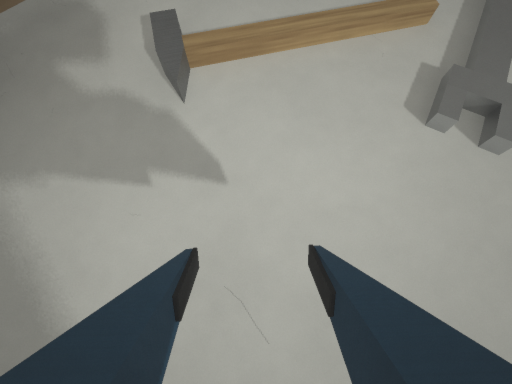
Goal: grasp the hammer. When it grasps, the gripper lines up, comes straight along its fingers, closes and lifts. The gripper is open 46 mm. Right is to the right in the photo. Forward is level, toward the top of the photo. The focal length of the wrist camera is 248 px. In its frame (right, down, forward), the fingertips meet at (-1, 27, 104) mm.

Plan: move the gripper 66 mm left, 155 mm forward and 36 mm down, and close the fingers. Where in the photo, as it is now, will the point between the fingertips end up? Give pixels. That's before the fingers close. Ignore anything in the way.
(172, 64)

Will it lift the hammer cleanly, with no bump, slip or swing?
Yes

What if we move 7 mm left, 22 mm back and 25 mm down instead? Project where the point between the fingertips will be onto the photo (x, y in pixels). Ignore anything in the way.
(238, 310)

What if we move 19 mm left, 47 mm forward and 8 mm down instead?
(217, 166)

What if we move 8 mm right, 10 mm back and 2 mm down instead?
(272, 282)

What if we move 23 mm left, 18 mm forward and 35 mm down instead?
(213, 233)
